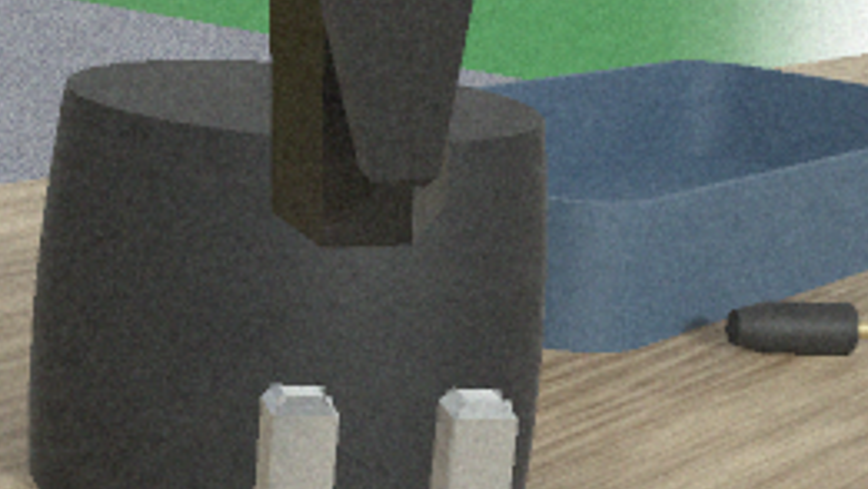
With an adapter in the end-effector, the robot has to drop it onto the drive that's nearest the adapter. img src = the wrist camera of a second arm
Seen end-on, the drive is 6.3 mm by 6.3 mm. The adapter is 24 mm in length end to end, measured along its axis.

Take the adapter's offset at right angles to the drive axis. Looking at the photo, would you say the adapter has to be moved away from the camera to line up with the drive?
Yes
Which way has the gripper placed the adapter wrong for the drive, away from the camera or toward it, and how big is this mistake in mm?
Toward the camera, 2.1 mm.
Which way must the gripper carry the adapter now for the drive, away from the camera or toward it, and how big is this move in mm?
Away from the camera, 2.1 mm.
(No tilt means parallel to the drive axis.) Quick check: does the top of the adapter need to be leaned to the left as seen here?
No.
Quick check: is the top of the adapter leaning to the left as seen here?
Yes.
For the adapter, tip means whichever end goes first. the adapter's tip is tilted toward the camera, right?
no
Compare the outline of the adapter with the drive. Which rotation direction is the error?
Counterclockwise
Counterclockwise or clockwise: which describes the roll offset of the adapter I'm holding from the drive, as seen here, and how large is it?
Counterclockwise, 25°.
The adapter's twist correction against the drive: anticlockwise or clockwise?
The twist correction is clockwise.
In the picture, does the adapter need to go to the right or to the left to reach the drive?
It needs to go to the left.
